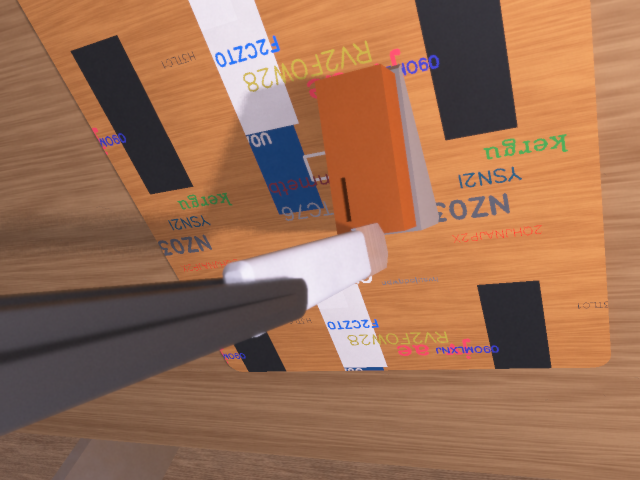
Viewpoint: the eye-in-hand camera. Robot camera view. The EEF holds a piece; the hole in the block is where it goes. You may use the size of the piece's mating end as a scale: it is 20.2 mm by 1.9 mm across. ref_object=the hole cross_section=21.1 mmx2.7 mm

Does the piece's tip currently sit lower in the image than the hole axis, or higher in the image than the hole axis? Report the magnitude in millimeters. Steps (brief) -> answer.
Tip at (385, 243), hole at (345, 199)
Gap along the axis ≈ 4.8 mm
Pushed straight in, it lands at (388, 242)
Its miss has a component of 51.2 px toward the bottom of the picture
Scale that way ≈ 2.13 px/mm
Offset = 51.2 / 2.13 = 24.0 mm
Answer: 24.0 mm lower
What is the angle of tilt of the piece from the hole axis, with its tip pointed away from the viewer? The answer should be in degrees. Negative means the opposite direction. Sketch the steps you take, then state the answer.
If it were straight, the piece would be seen about 17° from end-on
It's seen about 17° from end-on
Its back end leans 17 - 17 = 0°
Answer: 0
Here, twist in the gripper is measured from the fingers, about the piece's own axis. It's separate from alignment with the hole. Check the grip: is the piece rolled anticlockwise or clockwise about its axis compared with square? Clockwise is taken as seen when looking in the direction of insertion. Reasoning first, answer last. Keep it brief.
Across its tip, its midline runs from (383, 233) to (387, 253)
Square in the fingers, that would run from (384, 233) to (385, 253)
So it's rolled about 10° anticlockwise
Answer: Anticlockwise
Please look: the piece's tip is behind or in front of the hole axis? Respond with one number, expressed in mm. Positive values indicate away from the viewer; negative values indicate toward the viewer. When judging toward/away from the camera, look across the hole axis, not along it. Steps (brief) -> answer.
Tip at (385, 243), hole at (345, 199)
Gap along the axis ≈ 4.8 mm
Pushed straight in, it lands at (388, 242)
Its miss has a component of 31.6 px toward the viewer
Scale that way ≈ 2.03 px/mm
Offset = 31.6 / 2.03 = 15.6 mm
Answer: -15.6
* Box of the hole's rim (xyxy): [339, 177, 351, 222]
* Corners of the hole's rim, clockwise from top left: (339, 178), (345, 177), (351, 221), (346, 222)
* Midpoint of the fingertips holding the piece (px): (277, 294)
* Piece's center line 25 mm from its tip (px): (368, 250)
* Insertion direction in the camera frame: [0.39, -0.10, 0.91]
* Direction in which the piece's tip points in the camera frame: [0.39, -0.10, 0.91]
